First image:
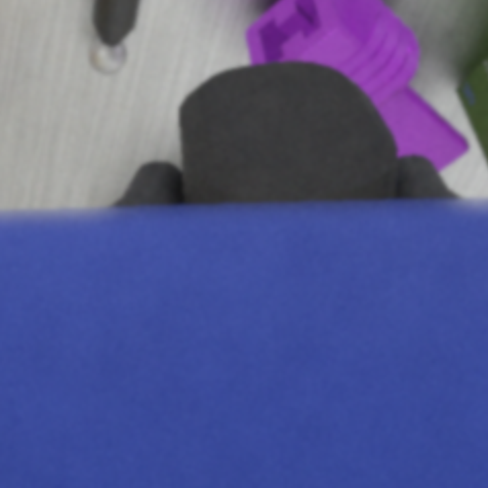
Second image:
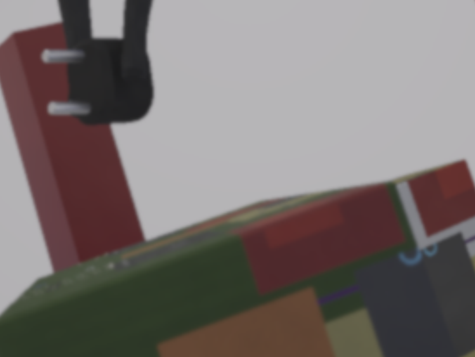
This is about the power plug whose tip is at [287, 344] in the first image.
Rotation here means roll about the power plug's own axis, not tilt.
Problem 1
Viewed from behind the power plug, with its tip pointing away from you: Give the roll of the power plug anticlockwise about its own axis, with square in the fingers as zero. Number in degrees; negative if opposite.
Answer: 13

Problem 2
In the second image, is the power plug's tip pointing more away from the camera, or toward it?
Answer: Toward
